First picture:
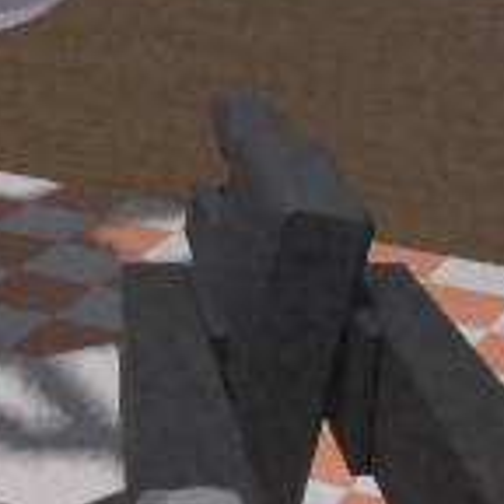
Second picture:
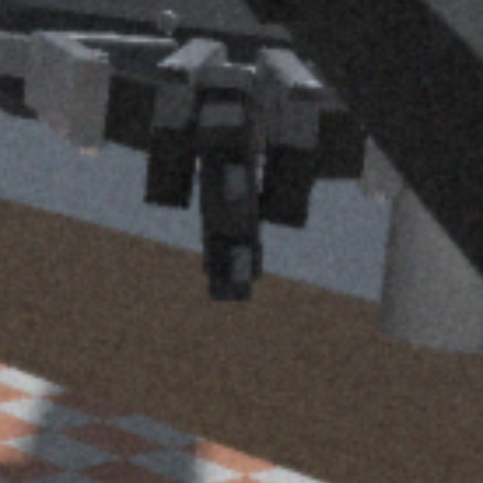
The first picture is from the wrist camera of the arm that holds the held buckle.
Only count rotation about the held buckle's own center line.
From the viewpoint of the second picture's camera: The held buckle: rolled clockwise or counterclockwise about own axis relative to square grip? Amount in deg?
counterclockwise, 9.7 deg

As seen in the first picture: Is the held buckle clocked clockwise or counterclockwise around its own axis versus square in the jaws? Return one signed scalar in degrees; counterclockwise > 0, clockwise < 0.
-9.7
